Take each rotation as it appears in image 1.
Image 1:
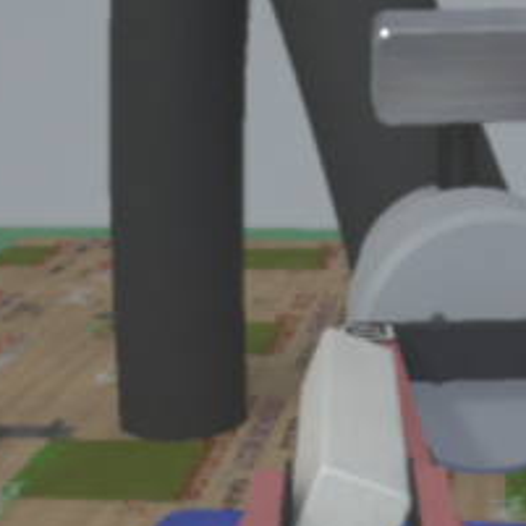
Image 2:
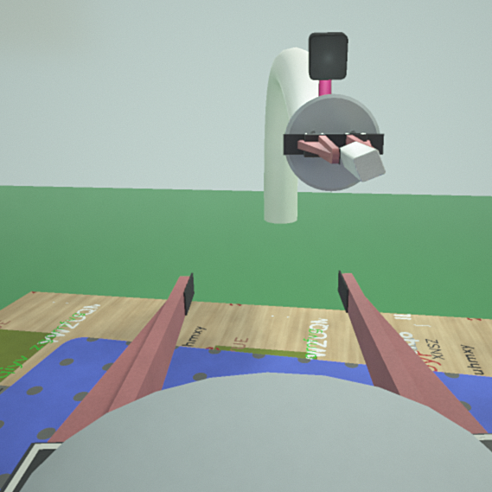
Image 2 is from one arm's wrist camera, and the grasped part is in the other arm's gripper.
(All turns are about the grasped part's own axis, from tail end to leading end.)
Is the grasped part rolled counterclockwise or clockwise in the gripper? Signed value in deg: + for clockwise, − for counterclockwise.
22

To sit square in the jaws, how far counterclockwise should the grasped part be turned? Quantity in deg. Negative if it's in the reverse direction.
22
